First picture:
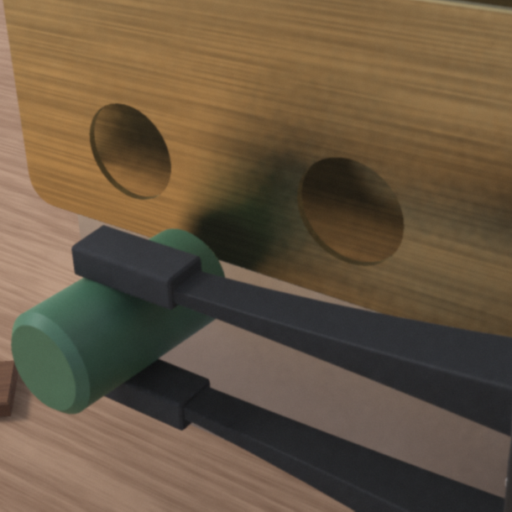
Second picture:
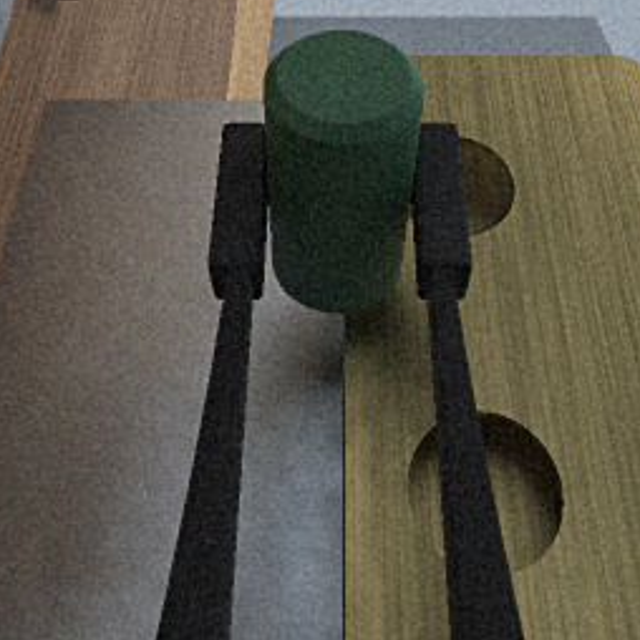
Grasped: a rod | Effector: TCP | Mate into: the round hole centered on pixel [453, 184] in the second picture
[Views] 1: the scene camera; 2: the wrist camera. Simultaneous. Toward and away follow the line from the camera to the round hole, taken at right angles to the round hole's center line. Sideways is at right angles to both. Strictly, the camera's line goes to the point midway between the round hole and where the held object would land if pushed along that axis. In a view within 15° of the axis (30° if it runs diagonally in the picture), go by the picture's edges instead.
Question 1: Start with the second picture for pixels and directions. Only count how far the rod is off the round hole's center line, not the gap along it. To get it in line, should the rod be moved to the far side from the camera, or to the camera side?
To the far side from the camera, 23 mm.
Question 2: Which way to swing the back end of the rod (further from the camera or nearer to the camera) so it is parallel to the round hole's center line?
nearer
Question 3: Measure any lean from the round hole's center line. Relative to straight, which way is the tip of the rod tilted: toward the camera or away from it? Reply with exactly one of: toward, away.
toward
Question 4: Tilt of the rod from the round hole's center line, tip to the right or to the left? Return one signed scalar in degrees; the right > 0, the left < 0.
-0.9
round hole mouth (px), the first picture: [129, 152]
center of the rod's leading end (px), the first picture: [193, 272]
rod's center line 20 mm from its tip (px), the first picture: [133, 310]
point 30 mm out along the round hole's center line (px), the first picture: [42, 206]
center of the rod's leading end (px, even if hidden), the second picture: [336, 262]
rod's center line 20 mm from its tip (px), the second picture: [339, 192]
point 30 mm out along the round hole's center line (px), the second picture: [470, 86]
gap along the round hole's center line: 5 mm
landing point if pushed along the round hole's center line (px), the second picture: [336, 276]
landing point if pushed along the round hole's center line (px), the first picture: [207, 261]
